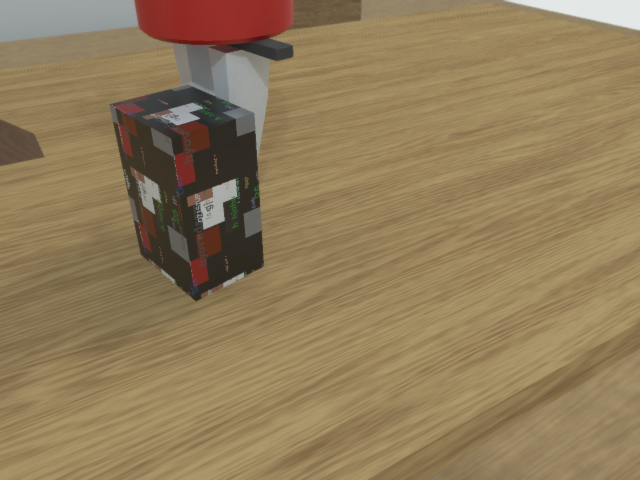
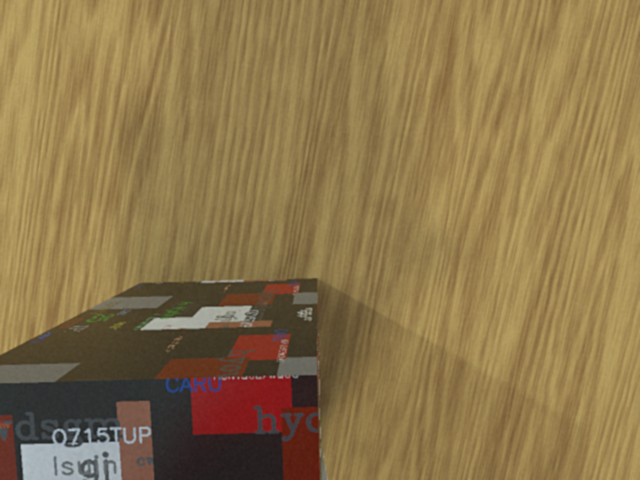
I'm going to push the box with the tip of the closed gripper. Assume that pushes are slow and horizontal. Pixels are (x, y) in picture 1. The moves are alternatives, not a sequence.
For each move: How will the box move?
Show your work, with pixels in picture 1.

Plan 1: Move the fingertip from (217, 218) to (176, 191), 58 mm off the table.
Center of mass: (191, 190)
Looking along the push, its line passes 17 mm left of the center of mass.
Pushing on the left turns it clockwise.
Answer: It slides, and turns clockwise by about 10° (seen from above).

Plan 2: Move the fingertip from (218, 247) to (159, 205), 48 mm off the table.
Center of mass: (191, 190)
Looking along the push, its line passes 23 mm left of the center of mass.
Pushing on the left turns it clockwise.
Answer: It slides, and turns clockwise by about 30° (seen from above).
